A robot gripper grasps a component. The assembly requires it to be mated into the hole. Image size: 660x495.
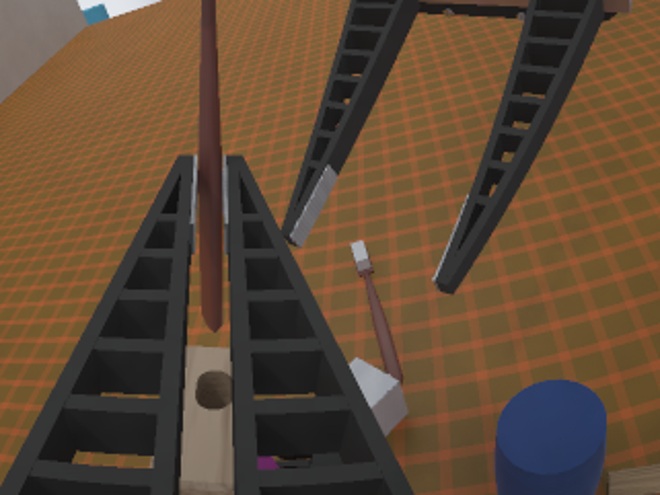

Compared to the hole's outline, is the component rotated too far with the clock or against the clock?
against

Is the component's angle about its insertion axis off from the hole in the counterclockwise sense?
Yes.

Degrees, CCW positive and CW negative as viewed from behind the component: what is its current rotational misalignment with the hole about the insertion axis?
33.7°

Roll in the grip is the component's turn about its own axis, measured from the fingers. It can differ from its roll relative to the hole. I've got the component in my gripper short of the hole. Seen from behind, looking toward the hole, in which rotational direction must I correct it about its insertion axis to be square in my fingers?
Clockwise

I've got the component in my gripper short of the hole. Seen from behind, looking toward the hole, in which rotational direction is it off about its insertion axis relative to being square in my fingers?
Counter-clockwise

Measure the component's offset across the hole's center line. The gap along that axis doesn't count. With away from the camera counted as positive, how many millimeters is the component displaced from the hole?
4.2 mm
